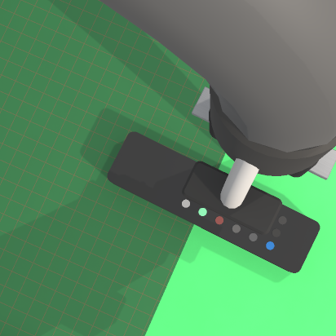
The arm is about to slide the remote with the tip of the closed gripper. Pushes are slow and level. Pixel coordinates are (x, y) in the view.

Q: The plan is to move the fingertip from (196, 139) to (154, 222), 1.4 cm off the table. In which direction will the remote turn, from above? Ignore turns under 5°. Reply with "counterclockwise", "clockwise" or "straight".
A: counterclockwise
